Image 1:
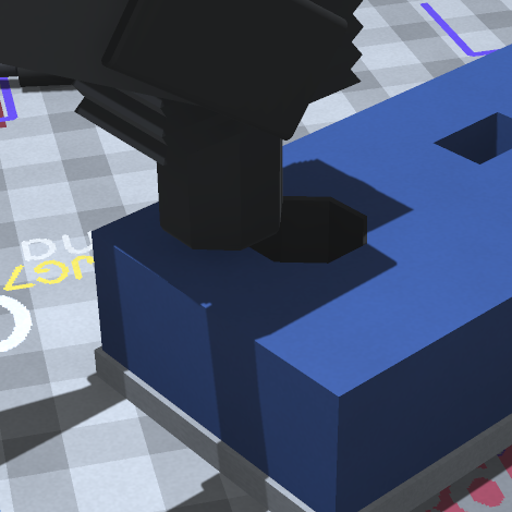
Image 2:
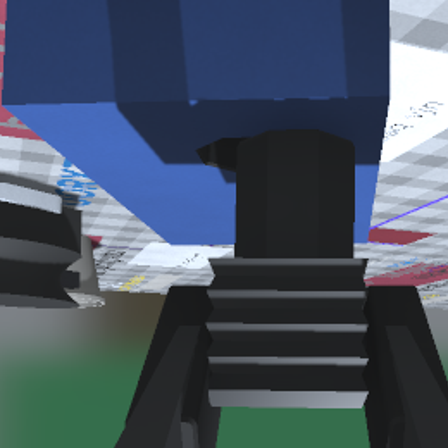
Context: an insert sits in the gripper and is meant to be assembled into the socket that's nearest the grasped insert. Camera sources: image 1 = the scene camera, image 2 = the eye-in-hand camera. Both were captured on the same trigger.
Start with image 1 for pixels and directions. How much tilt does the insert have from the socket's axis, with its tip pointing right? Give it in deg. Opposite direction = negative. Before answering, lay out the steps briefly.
Tip at (221,219)
10 mm back along its center line: (220,166)
If it were straight, that would be at (220,165)
The difference has a component of 0.2 px right
At about 6.27 px/mm, that's 0.2 / 6.27 = 0.0 mm
Its tail end leans asin(0.0 / 10) = 0° that way
Answer: 0
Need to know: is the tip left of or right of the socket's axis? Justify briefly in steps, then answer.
Tip at (221,219), socket at (303,228)
Gap along the axis ≈ 2.3 mm
Pushed straight in, it lands at (222,231)
Its miss has a component of 81.3 px left
Scale that way ≈ 6.1 px/mm
Offset = 81.3 / 6.1 = 13.3 mm
Answer: Left
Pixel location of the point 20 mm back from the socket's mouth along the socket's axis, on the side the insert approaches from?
(304,119)
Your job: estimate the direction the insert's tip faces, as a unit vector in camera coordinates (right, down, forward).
[0.05, 0.81, 0.58]
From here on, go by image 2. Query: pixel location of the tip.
(296,149)
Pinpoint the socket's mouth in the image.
(255,156)
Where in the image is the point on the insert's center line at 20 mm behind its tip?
(295,265)
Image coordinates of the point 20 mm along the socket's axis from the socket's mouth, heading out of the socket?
(253,263)
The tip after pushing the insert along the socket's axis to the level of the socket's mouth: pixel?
(296,136)
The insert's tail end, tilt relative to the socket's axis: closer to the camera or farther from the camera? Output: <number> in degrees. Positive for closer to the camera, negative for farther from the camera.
0
